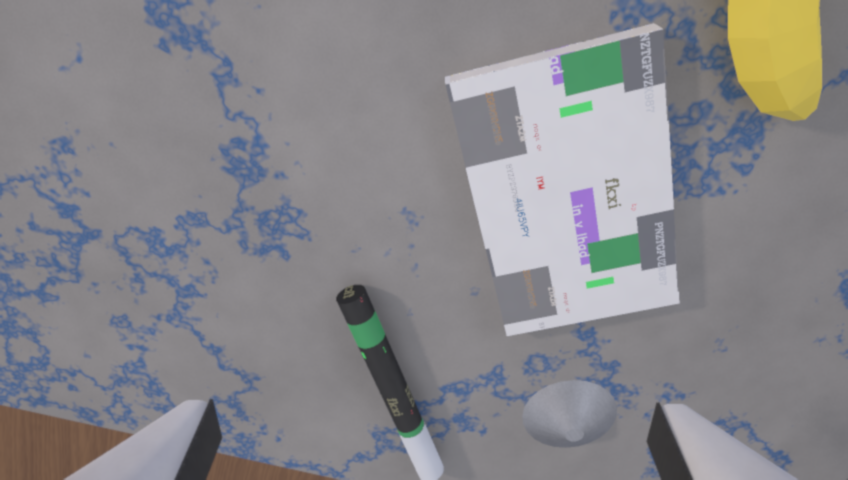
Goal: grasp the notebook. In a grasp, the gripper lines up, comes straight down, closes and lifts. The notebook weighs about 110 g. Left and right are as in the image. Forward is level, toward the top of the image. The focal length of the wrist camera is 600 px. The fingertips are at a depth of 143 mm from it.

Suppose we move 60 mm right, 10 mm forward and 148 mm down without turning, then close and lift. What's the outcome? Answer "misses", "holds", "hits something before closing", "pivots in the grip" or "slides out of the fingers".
holds

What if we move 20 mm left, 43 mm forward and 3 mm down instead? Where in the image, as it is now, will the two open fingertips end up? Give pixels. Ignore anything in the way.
(93, 258) and (589, 260)

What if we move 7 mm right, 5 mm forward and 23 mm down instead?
(268, 338) and (654, 340)

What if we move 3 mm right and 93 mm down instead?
(303, 229) and (580, 230)
